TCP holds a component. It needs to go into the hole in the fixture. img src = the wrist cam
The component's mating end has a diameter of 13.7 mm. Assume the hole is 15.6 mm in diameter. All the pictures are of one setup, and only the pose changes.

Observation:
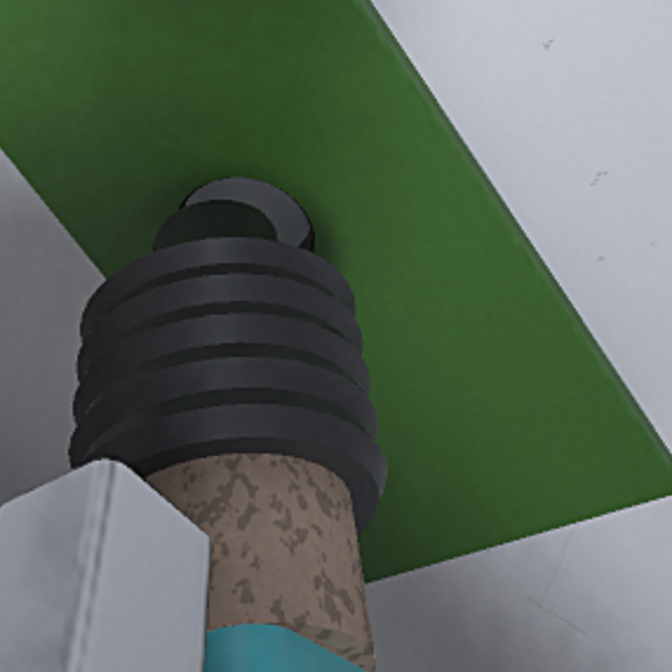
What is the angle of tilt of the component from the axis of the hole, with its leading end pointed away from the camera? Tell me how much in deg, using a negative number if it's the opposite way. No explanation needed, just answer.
-9

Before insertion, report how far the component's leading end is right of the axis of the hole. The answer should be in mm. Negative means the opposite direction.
-3.1

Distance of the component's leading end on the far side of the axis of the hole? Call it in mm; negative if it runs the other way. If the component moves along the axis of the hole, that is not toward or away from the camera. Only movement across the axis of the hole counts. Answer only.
-3.3
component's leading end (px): [215, 238]

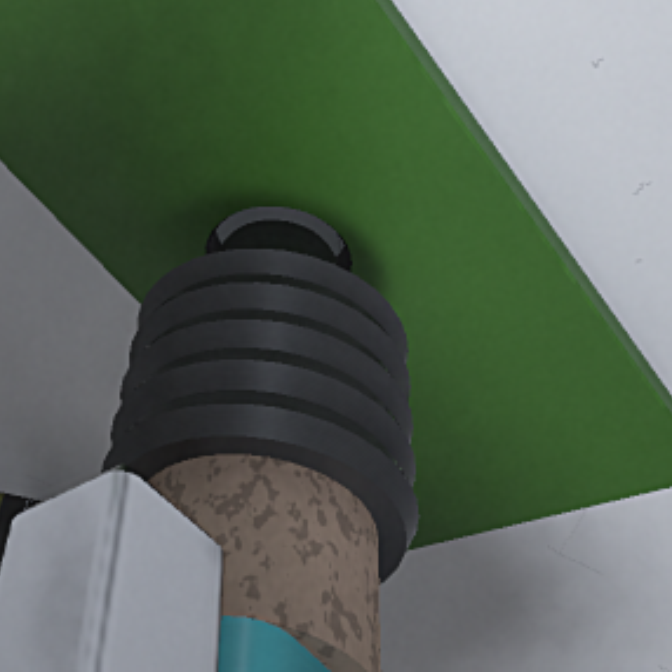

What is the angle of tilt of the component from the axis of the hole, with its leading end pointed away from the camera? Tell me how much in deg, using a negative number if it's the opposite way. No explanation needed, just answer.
0

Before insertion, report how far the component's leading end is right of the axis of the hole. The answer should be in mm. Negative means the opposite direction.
0.0

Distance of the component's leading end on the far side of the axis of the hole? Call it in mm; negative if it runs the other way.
0.0
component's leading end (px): [277, 261]

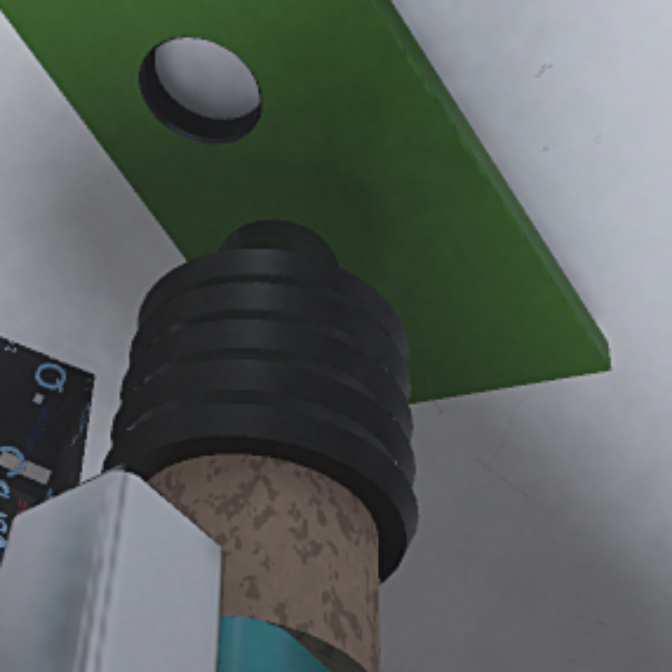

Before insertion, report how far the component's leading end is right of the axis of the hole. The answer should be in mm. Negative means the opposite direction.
16.0

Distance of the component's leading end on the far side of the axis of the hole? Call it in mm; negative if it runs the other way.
4.7
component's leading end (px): [277, 261]

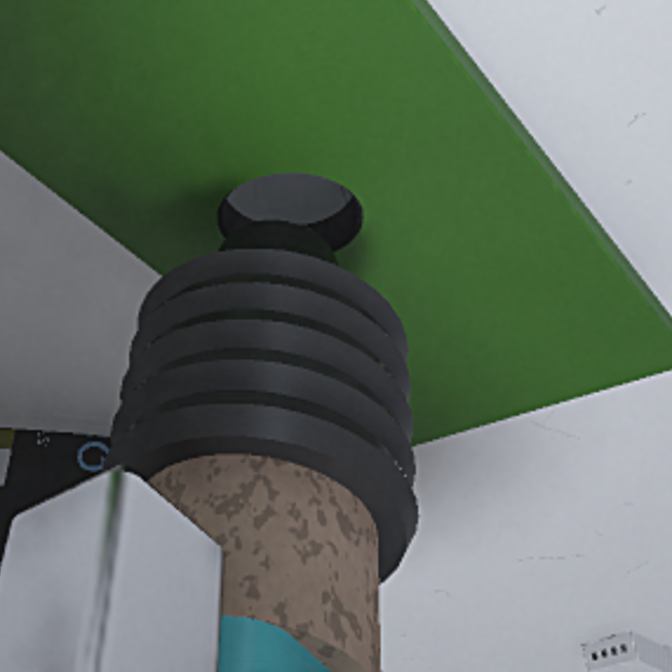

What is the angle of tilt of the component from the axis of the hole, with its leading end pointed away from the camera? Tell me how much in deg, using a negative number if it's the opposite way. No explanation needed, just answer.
7

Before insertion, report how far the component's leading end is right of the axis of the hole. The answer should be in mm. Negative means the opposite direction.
-1.5

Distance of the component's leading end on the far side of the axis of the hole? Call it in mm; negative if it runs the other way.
3.4
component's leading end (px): [277, 261]

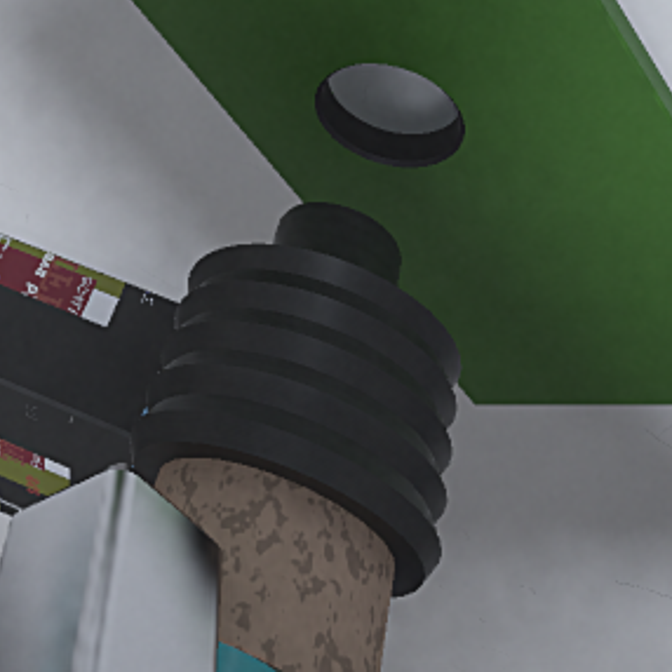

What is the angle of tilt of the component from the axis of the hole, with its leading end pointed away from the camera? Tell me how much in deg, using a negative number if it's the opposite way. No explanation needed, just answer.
-1

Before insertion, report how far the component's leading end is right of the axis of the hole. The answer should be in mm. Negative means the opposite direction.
-2.2

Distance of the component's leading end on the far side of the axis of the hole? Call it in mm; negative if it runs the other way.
9.9
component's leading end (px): [339, 240]

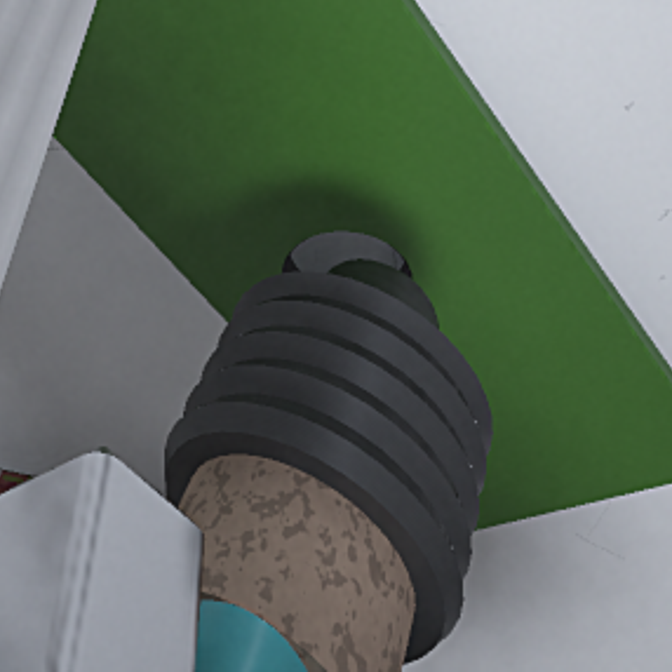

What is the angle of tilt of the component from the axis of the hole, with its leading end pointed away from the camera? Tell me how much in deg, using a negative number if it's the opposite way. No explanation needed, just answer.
5

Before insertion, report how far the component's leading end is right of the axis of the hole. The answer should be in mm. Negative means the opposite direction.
3.9

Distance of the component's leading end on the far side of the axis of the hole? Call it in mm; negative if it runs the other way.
-9.5
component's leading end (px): [379, 306]

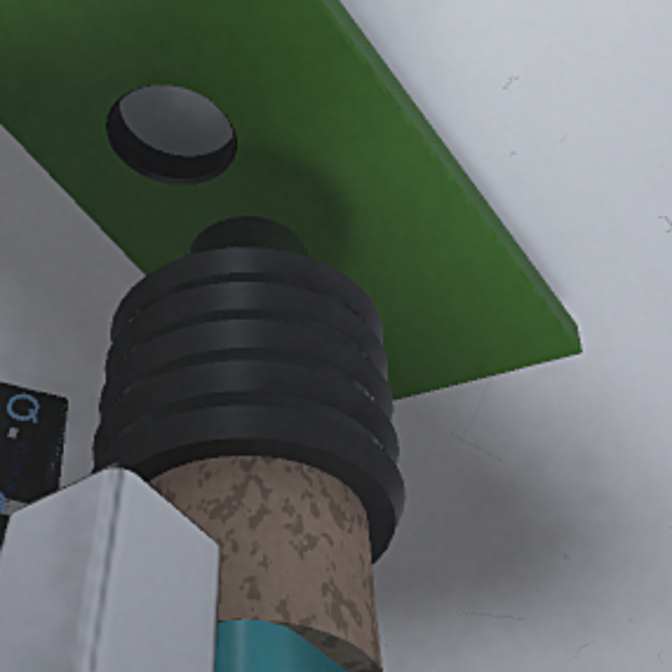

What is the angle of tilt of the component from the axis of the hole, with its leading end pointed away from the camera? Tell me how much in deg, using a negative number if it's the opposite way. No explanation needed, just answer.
2

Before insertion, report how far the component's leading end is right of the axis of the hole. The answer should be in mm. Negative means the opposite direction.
11.9

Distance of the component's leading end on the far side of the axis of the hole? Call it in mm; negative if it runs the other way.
2.4
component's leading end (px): [247, 256]

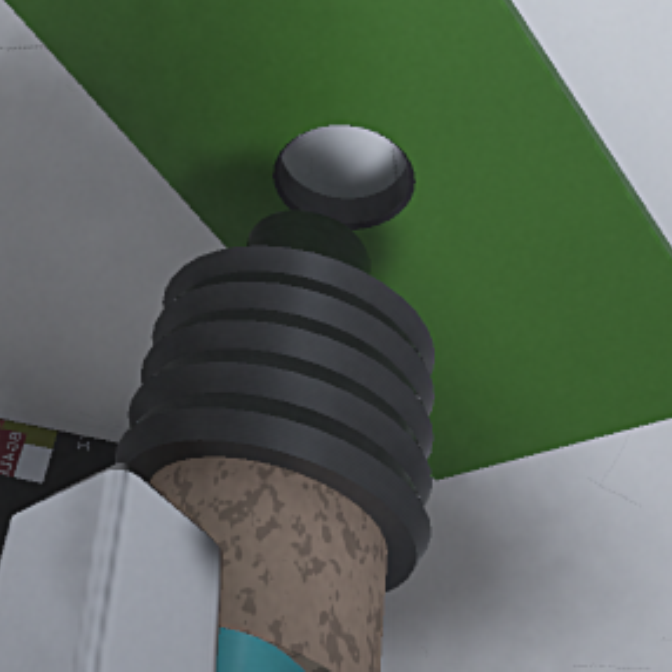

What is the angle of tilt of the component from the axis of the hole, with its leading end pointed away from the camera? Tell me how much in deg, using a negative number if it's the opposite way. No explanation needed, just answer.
-4

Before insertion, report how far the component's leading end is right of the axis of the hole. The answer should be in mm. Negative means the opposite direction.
-3.7

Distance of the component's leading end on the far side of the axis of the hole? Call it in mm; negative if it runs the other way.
2.6
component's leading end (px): [308, 249]
